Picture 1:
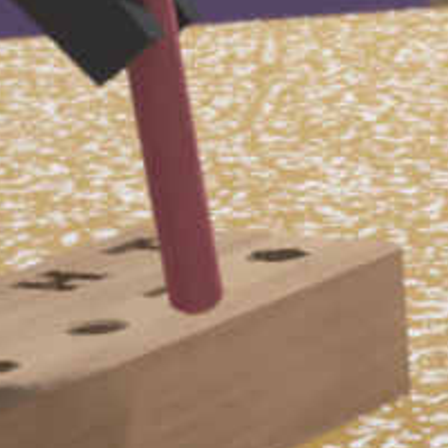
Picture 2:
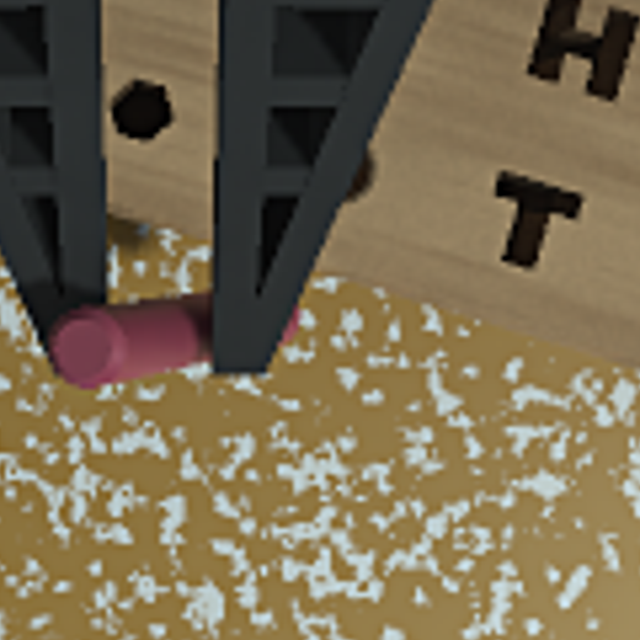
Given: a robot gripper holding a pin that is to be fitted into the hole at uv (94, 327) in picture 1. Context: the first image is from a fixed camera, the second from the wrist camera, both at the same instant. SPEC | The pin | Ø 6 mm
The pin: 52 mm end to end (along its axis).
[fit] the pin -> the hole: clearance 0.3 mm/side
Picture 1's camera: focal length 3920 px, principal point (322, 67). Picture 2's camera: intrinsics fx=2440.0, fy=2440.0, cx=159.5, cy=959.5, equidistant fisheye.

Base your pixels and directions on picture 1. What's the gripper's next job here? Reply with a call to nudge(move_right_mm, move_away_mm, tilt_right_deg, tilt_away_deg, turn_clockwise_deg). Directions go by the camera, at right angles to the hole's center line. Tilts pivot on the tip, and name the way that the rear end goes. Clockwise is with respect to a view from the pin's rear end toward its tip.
nudge(-11.3, 10.4, 6, 17, 0)
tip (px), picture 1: (197, 304)
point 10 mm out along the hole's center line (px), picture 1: (87, 237)
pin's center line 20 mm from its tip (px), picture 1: (167, 139)
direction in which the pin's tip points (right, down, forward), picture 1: [0.14, 0.89, 0.44]
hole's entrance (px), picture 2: (337, 165)
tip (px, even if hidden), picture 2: (271, 315)
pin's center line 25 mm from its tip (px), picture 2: (192, 329)
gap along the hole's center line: 4 mm
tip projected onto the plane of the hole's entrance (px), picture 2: (269, 313)
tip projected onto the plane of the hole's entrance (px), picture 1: (200, 340)
